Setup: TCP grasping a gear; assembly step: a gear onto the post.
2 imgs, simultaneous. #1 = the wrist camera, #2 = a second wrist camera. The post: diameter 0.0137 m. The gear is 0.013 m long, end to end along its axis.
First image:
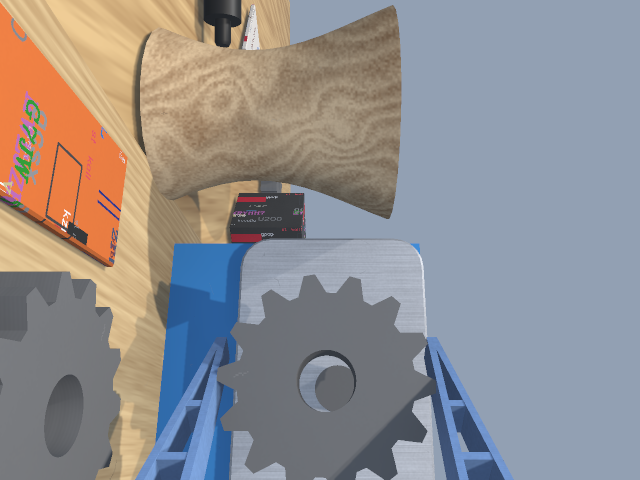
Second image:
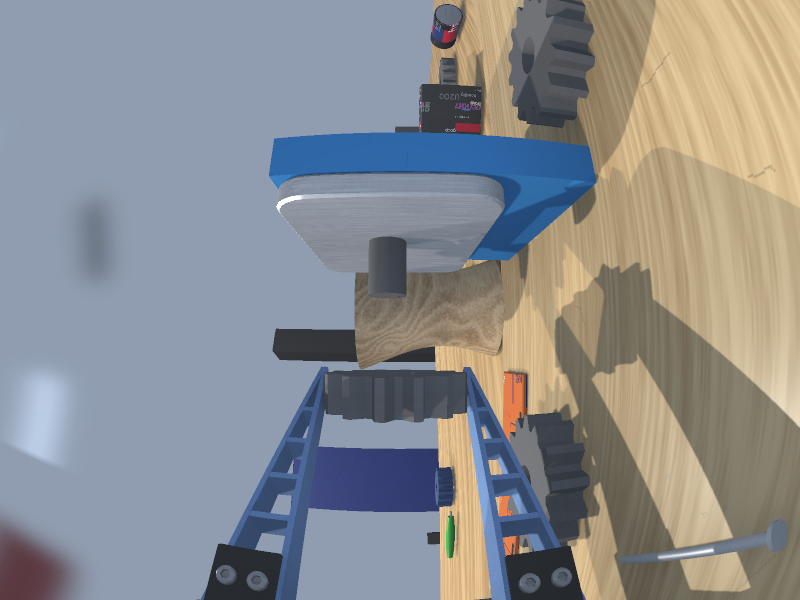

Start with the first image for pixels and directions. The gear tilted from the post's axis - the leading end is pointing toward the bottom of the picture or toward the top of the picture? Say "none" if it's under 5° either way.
none
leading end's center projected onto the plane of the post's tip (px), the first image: (327, 388)
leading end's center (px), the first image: (326, 383)
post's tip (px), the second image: (387, 295)
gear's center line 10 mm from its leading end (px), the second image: (395, 401)
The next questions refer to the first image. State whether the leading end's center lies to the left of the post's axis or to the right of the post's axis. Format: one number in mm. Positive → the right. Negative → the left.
-2.9
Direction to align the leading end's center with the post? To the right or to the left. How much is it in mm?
right, 2.9 mm
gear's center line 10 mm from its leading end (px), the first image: (326, 381)
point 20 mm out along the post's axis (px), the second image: (387, 352)
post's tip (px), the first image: (337, 388)
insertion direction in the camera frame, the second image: [0.00, -0.99, 0.14]
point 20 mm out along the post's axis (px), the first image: (338, 385)
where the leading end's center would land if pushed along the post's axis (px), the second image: (395, 295)
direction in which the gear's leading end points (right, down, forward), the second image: [0.00, -0.99, 0.14]
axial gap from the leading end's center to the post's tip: 27.2 mm
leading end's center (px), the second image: (395, 372)
